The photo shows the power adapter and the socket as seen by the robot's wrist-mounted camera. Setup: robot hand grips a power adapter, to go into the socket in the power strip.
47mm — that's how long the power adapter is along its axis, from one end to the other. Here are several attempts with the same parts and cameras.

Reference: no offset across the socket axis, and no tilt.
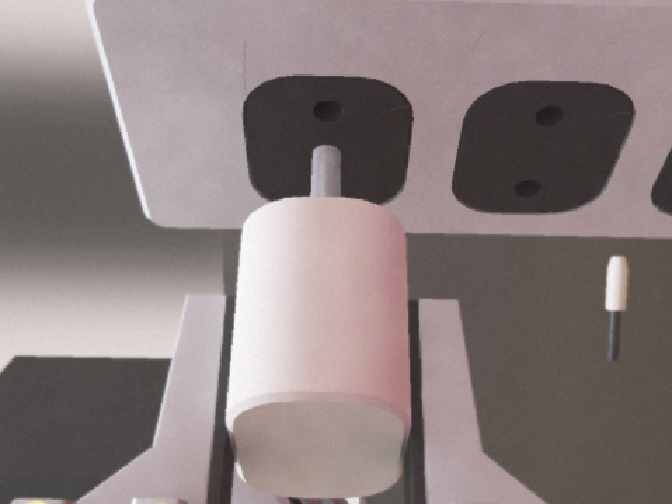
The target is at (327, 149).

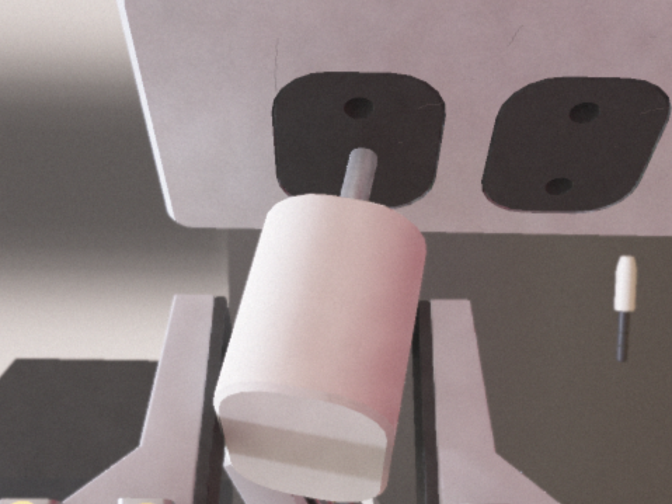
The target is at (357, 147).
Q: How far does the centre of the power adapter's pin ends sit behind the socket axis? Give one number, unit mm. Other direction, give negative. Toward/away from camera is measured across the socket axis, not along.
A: 2

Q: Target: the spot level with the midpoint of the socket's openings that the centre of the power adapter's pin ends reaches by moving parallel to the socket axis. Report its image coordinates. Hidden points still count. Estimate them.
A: (362, 156)

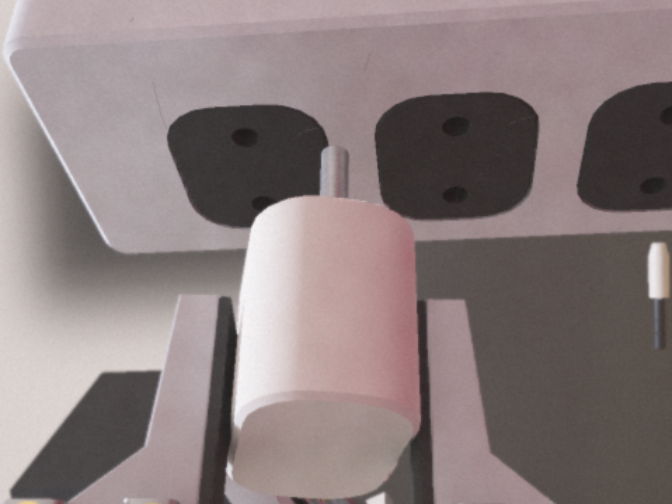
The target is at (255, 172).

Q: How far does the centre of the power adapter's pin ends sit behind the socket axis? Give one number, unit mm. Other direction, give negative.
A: -11

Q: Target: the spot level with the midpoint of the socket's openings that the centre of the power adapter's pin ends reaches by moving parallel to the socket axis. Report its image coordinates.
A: (327, 138)

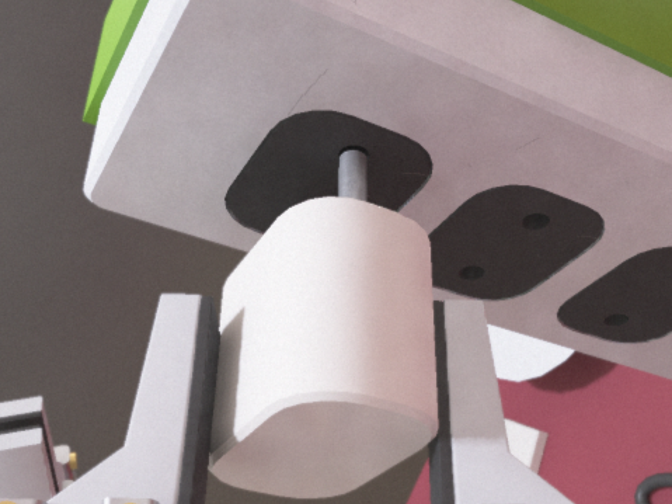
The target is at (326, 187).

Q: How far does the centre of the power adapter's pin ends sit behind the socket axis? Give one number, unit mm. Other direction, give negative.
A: 0

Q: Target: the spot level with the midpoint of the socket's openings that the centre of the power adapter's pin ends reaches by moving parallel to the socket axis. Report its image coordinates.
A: (325, 188)

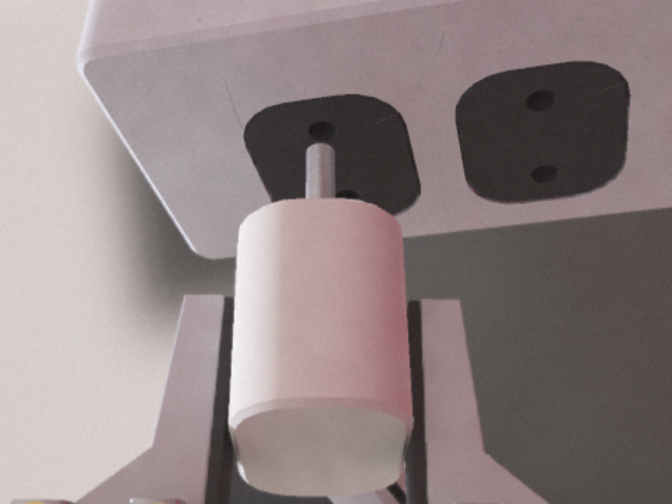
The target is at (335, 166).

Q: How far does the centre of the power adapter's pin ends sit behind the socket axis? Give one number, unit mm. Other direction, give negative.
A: -7

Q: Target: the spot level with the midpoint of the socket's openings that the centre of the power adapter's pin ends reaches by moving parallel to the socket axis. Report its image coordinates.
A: (322, 141)
